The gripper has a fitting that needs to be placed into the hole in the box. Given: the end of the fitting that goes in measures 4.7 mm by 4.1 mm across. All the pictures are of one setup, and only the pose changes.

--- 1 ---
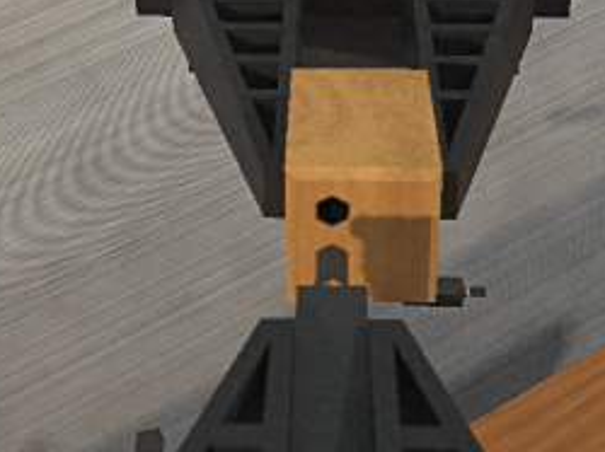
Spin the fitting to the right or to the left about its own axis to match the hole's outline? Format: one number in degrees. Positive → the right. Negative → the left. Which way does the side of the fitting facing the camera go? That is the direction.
0
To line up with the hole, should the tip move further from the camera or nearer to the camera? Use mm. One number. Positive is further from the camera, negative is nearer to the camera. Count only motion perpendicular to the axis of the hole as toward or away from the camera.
0.0
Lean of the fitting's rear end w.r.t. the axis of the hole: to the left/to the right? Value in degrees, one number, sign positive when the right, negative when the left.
0

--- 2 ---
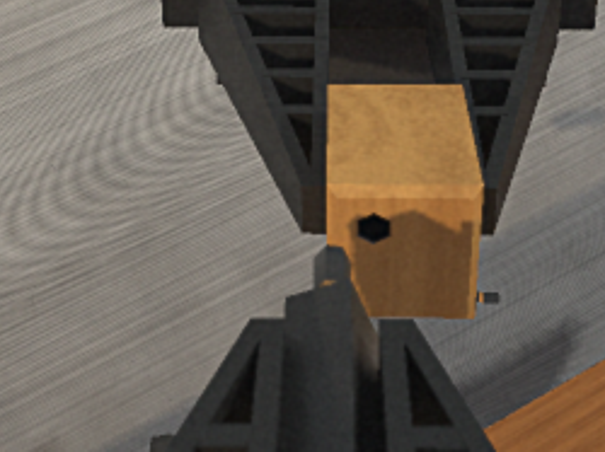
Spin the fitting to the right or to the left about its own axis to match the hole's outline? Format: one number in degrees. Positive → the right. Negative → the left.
21
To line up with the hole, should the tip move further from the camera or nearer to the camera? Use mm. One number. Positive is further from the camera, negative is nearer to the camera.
2.8
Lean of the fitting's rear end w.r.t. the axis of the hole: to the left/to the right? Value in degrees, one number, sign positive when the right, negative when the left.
0
